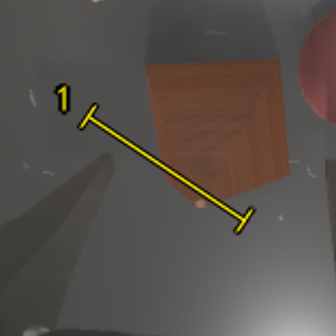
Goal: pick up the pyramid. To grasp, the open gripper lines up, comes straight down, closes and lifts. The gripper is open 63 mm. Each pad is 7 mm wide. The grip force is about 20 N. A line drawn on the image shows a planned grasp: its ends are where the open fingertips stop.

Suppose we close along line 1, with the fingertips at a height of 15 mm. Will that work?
No
